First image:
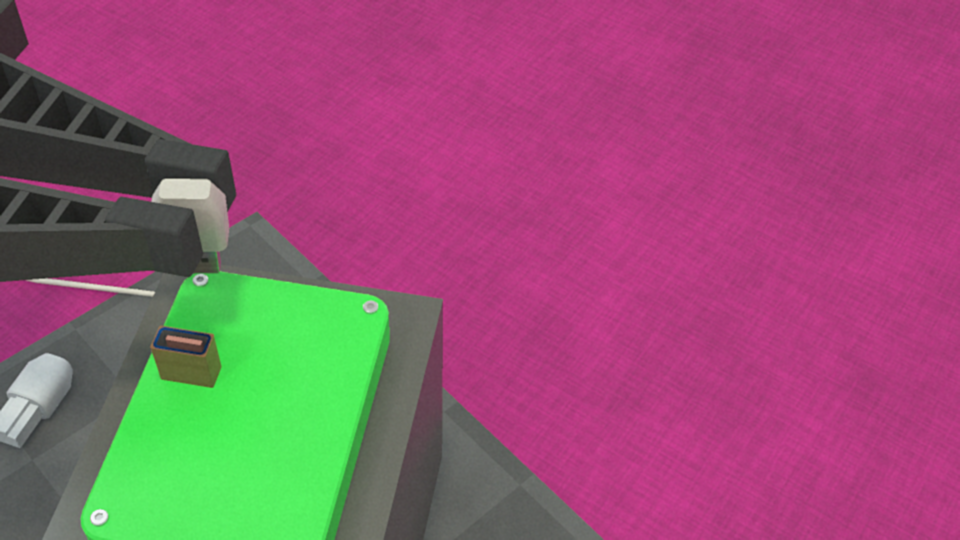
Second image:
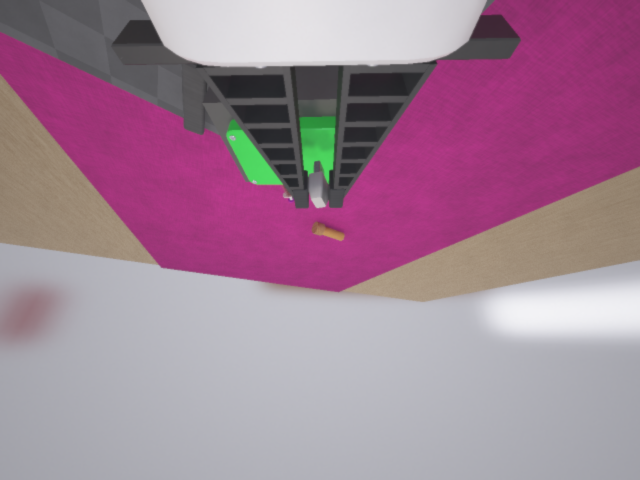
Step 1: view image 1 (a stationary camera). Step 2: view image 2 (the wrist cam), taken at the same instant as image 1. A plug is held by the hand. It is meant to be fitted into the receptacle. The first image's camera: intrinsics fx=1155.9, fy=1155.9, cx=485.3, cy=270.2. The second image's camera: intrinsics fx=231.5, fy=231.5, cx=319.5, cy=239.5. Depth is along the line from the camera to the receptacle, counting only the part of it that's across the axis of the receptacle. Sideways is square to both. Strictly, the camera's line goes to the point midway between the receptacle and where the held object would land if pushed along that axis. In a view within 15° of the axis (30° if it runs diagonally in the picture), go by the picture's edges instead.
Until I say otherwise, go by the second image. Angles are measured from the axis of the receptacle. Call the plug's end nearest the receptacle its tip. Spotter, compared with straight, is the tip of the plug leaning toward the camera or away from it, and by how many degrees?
Toward the camera, 2°
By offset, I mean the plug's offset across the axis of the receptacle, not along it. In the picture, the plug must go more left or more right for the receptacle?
More left
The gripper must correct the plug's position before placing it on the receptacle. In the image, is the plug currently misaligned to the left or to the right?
To the right
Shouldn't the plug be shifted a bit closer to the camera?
No
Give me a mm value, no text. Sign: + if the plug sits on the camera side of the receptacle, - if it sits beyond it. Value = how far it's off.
4.3
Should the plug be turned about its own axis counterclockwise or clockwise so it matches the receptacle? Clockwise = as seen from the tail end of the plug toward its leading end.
Clockwise
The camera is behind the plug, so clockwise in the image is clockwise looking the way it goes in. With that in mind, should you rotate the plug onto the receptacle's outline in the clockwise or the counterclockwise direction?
Rotate it in the clockwise direction.
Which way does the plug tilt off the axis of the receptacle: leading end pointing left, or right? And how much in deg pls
Left, 2°
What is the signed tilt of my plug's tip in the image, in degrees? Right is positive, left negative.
-2°
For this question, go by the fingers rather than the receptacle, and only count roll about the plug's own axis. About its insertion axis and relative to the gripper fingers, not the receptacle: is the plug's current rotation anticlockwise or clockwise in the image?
anticlockwise
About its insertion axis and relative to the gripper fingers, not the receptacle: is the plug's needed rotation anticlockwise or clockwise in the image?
clockwise
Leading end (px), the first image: (197, 267)
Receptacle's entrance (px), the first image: (182, 341)
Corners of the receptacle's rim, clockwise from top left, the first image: (162, 329), (208, 336), (202, 352), (155, 345)
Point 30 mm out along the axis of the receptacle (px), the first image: (161, 269)
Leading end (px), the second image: (319, 166)
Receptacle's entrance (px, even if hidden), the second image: (294, 158)
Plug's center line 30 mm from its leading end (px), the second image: (318, 202)
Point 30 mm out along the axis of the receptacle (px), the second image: (290, 192)
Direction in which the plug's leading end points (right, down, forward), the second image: [0.01, -0.92, 0.38]
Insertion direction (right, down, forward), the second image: [0.05, -0.91, 0.42]
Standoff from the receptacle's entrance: 7.9 mm
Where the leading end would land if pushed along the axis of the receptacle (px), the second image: (319, 157)
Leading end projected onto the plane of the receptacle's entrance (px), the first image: (202, 286)
